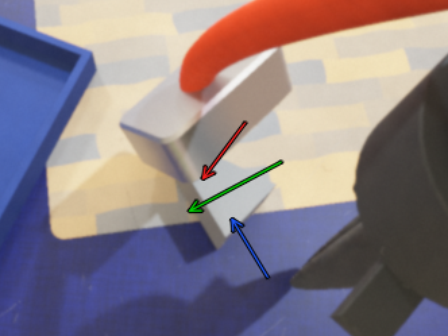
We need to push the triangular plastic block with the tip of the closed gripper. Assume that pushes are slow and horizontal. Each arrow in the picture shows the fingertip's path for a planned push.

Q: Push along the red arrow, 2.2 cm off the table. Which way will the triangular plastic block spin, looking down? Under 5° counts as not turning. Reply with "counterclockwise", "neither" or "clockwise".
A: counterclockwise
